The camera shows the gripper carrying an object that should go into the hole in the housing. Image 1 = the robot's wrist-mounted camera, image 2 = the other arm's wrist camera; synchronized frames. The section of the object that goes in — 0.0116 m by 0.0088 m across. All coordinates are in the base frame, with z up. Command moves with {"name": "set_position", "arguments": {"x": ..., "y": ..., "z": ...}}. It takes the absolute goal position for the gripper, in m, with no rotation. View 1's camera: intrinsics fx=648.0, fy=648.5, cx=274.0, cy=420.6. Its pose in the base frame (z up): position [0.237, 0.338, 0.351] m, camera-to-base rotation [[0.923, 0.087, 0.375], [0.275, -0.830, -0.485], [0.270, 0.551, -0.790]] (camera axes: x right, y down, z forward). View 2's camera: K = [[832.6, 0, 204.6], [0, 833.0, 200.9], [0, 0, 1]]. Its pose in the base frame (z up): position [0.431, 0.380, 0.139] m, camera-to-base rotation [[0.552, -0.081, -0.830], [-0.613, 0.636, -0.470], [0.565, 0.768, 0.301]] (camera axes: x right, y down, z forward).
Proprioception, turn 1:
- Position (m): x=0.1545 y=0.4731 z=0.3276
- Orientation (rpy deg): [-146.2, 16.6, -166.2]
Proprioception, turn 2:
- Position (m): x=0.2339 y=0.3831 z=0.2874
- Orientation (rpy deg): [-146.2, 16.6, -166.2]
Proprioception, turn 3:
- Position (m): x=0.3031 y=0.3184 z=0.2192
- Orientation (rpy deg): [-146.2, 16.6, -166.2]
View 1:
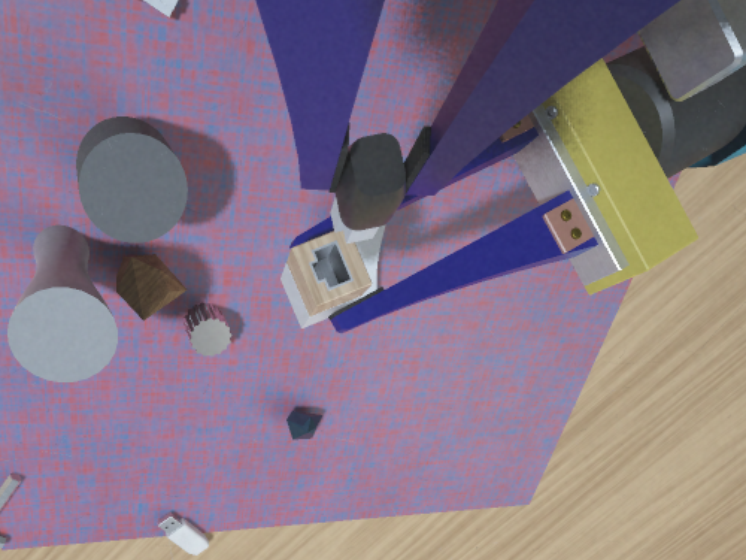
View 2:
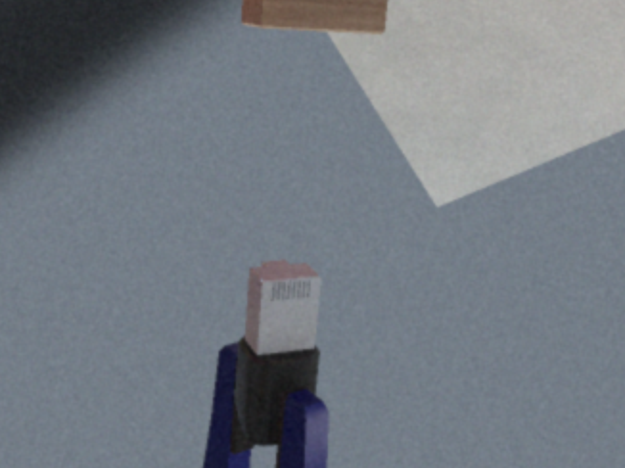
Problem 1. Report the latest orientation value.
[-146.2, 16.6, -166.2]
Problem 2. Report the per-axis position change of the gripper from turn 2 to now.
x=0.0692 y=-0.0647 z=-0.0682
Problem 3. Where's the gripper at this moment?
x=0.3031 y=0.3184 z=0.2192
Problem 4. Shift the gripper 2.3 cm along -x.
{"name": "set_position", "arguments": {"x": 0.2801, "y": 0.3184, "z": 0.2192}}
